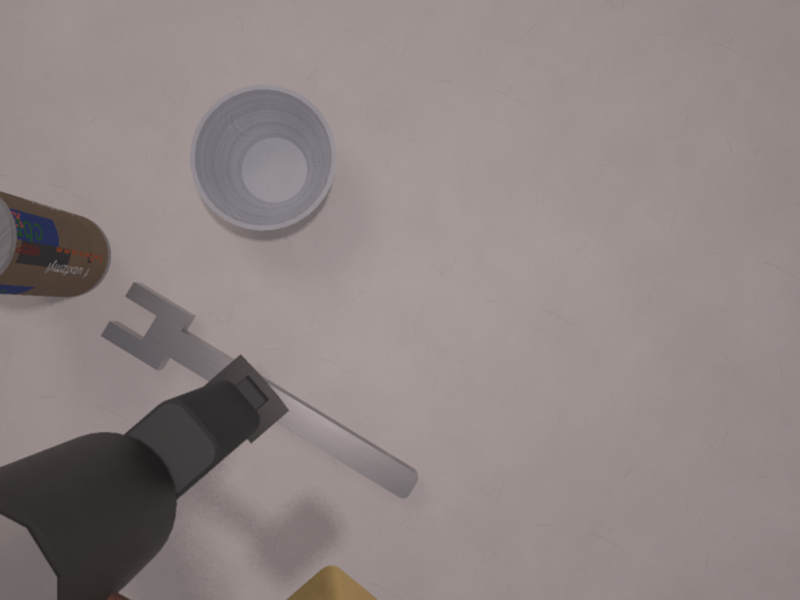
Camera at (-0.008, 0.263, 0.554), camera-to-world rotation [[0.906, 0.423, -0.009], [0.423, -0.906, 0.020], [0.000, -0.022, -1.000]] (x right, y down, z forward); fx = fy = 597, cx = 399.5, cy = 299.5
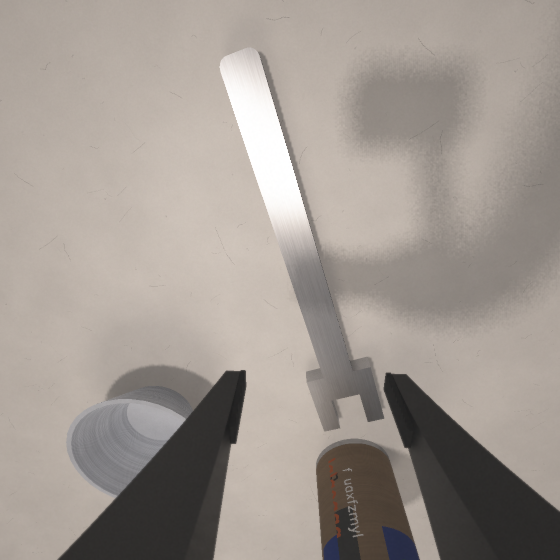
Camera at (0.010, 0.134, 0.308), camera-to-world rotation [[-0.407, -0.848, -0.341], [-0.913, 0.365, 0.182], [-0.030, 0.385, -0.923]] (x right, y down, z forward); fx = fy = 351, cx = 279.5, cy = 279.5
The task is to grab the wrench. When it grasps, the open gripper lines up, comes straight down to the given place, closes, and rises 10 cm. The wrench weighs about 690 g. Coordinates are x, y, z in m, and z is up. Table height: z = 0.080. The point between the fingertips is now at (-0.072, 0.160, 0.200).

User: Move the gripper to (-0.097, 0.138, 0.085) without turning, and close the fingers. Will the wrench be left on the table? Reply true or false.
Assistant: true

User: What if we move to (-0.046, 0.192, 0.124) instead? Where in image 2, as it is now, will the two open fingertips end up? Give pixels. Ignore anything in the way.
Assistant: (191, 275) and (283, 276)

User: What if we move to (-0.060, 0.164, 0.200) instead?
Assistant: (221, 356) and (362, 359)

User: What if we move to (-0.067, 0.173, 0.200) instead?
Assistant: (211, 378) and (348, 381)

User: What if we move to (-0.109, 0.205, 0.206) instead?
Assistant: (188, 486) and (311, 489)
